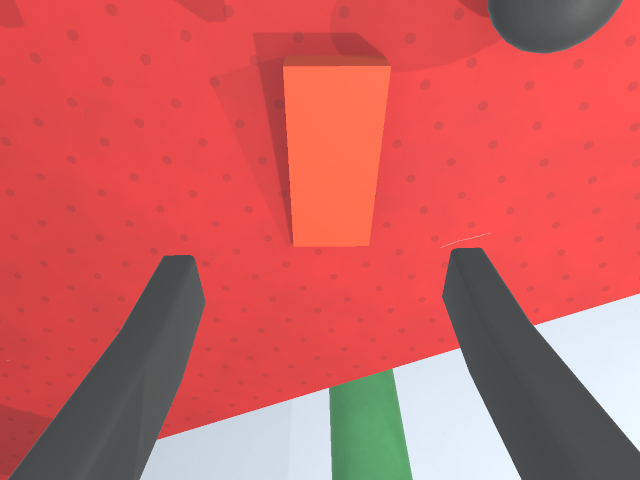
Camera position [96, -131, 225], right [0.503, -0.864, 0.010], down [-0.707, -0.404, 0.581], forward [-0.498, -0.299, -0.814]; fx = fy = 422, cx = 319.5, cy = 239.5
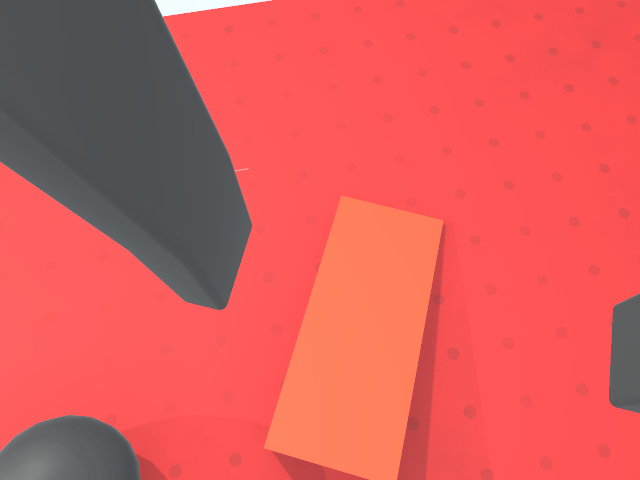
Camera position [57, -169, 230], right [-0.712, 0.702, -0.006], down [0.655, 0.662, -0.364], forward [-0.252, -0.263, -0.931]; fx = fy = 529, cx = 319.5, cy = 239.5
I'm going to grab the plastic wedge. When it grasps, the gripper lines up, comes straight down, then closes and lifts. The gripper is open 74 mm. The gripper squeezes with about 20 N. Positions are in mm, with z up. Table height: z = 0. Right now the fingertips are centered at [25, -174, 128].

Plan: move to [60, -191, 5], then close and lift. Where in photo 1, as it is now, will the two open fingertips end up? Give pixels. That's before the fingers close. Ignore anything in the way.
[309, 89] and [454, 85]

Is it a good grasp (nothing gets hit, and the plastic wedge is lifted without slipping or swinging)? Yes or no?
No
